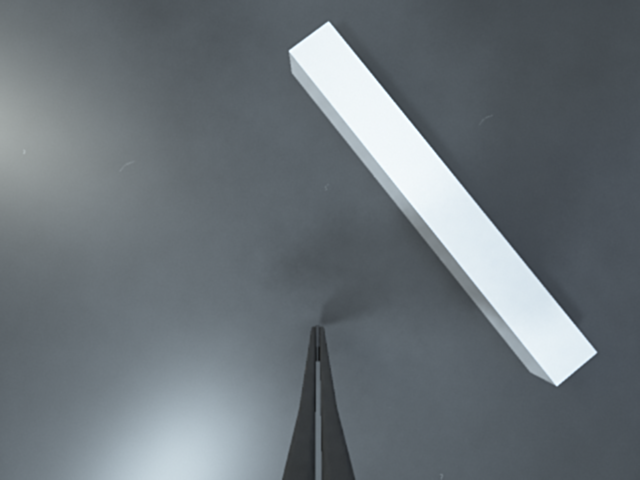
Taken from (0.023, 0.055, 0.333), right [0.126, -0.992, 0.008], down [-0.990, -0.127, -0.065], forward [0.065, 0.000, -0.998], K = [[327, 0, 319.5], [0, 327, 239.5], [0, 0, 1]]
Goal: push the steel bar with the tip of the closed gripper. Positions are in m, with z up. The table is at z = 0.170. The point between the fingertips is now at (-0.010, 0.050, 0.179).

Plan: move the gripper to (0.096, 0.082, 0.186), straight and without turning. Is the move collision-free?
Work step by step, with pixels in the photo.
Path of the gripper's tip: (317, 332) to (278, 95)
Height above the table: 0.009 m to 0.016 m
Nothing is in the way.
Answer: Yes.
